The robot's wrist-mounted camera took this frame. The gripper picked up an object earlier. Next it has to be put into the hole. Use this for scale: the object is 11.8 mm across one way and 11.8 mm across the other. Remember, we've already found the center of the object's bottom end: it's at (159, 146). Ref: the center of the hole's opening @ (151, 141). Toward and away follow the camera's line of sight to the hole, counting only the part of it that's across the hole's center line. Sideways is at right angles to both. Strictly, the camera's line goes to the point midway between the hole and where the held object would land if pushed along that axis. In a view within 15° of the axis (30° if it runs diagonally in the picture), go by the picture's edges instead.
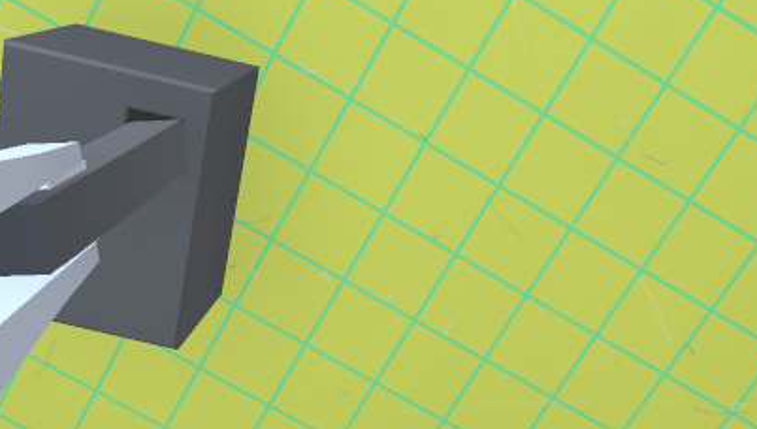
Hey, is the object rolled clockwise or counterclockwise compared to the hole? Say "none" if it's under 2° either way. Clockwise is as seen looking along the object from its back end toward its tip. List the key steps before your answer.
Across its tip, its midline runs from (155, 120) to (163, 171)
Matched to the hole, that would run from (163, 121) to (156, 170)
So it's rolled about 16° counterclockwise
Answer: Counterclockwise

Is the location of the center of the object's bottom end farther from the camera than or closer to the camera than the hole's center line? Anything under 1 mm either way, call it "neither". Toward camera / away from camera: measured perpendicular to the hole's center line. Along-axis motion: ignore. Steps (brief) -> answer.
Tip at (159, 146), hole at (151, 141)
Gap along the axis ≈ 2.1 mm
Pushed straight in, it lands at (162, 144)
Its miss has a component of 7.4 px closer to the camera
Scale that way ≈ 4.08 px/mm
Offset = 7.4 / 4.08 = 1.8 mm
Answer: Closer

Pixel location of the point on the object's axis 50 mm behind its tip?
(64, 206)

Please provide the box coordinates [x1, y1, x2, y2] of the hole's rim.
[122, 109, 182, 173]

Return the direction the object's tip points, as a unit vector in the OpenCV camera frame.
[0.05, -0.29, 0.96]

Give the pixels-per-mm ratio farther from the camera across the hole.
4.1

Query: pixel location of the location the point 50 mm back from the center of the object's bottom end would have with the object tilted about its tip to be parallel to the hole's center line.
(64, 206)
